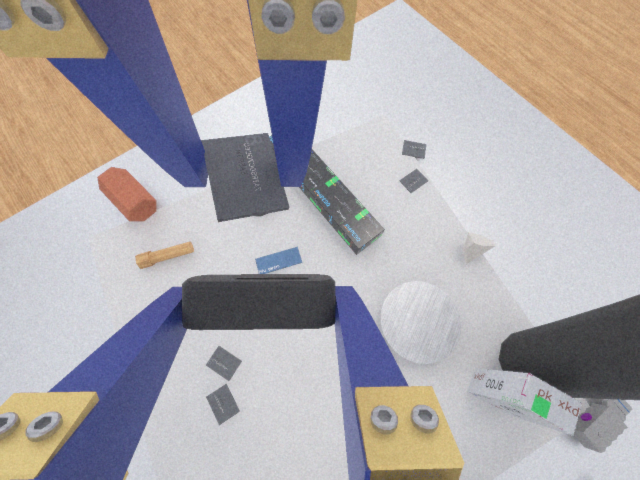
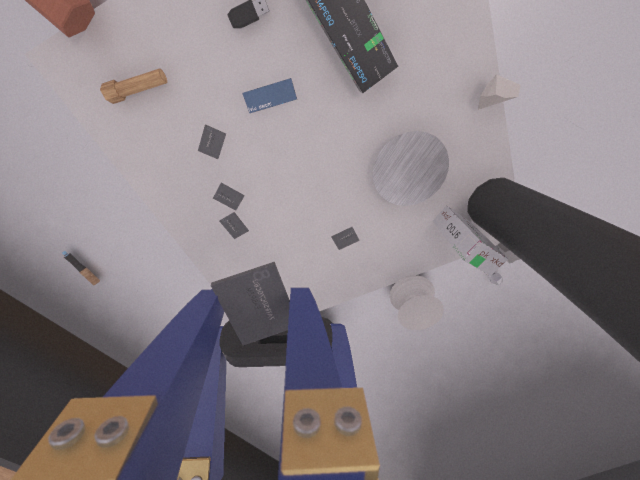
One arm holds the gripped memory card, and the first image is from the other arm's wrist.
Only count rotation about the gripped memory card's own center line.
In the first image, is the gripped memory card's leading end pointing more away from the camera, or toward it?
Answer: toward

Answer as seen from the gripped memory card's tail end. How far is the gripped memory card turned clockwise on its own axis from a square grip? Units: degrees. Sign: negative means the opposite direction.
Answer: -9
